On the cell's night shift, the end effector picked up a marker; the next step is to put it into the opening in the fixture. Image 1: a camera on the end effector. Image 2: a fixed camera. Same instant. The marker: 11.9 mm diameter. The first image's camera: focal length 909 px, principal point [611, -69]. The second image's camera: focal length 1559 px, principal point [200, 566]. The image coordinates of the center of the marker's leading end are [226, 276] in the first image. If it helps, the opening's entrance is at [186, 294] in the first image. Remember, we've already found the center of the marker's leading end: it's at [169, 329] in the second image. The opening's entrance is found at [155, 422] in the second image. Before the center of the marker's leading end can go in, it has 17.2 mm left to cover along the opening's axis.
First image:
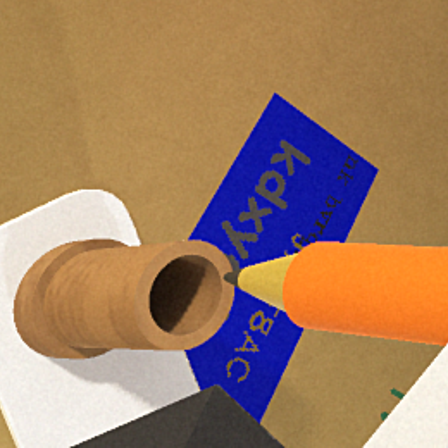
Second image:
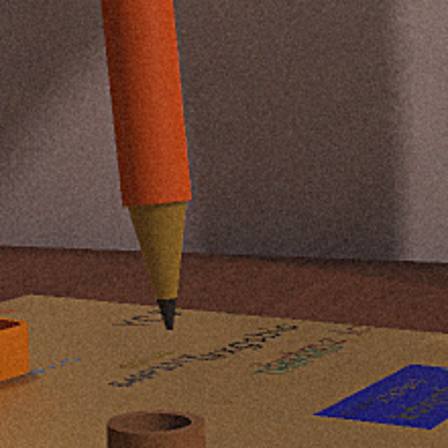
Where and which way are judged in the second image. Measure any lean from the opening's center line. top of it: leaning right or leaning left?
left

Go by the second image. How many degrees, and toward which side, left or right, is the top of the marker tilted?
5 degrees, left

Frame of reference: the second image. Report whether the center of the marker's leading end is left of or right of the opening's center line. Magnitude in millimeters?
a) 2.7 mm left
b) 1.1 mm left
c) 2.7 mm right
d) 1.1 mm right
c

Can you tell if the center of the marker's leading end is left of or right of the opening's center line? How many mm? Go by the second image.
Right, 2.7 mm

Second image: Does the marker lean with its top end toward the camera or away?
away

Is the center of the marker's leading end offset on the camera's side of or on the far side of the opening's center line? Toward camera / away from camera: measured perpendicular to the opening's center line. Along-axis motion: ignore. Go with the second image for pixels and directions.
Camera's side

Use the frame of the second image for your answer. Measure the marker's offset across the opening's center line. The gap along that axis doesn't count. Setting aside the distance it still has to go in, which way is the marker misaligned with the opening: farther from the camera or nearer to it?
Nearer

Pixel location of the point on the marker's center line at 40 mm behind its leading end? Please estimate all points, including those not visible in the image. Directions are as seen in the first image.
[406, 292]

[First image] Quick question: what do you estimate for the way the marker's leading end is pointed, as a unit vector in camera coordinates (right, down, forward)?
[-0.84, 0.15, 0.53]

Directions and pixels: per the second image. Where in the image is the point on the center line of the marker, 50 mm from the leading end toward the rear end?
[139, 27]

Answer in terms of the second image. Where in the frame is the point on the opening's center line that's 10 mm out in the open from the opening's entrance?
[154, 367]

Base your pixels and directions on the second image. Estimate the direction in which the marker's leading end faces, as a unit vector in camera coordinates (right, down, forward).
[0.10, 0.96, 0.26]

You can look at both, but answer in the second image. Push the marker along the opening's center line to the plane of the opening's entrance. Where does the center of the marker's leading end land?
[170, 425]

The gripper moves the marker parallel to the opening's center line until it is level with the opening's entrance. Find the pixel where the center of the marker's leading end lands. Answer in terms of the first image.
[172, 279]

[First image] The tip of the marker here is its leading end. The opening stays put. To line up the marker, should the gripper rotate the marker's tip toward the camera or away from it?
Rotate the tip 5° away from the camera.

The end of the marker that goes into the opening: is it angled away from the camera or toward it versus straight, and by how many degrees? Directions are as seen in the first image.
Toward the camera, 5°
